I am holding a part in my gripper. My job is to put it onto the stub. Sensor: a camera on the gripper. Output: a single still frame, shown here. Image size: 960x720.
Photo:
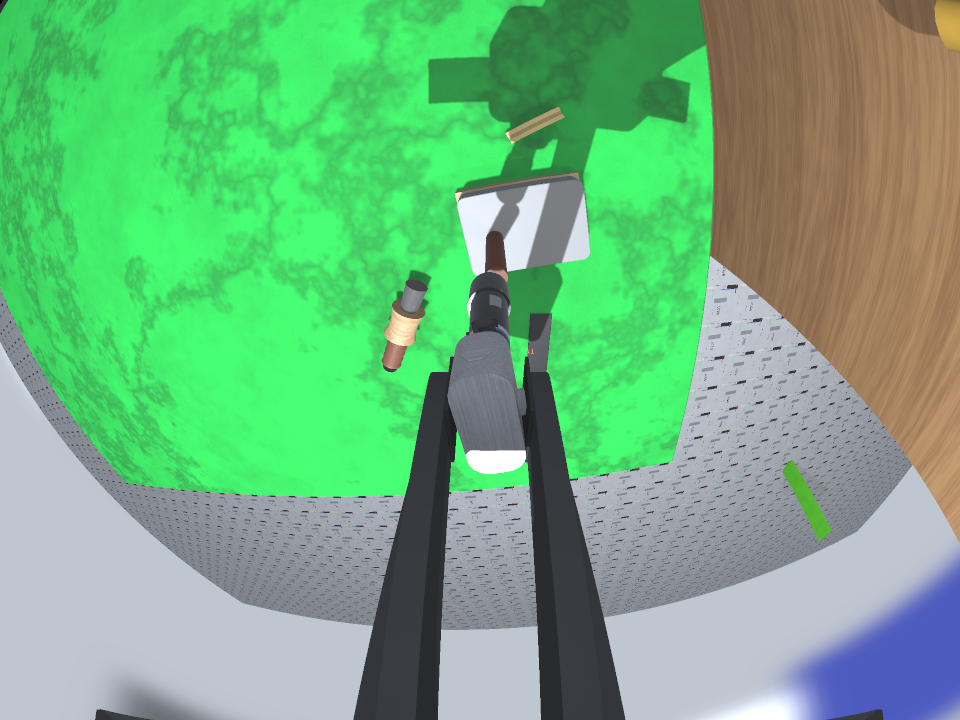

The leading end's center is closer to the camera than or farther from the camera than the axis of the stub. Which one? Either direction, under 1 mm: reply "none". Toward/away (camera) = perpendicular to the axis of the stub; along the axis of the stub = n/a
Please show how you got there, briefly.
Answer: Leading end at [489, 290], stub at [496, 278]
Gap along the axis ≈ 21.5 mm
Pushed straight on, it lands at [489, 269]
Its miss has a component of 8.9 px closer to the camera
Scale that way ≈ 2.1 px/mm
Offset = 8.9 / 2.1 = 4.2 mm
Answer: Closer

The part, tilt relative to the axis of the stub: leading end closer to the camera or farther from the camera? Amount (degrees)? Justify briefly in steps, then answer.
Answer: Leading end at [489, 290]
50 mm back along its center line: [489, 350]
If it were straight, that would be at [489, 367]
The difference has a component of 16.2 px closer to the camera
At about 3.04 px/mm, that's 16.2 / 3.04 = 5.3 mm
Its rear end leans asin(5.3 / 50) = 6° that way, so its leading end points farther from the camera
Answer: 6° farther

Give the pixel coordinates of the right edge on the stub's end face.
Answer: [507, 278]
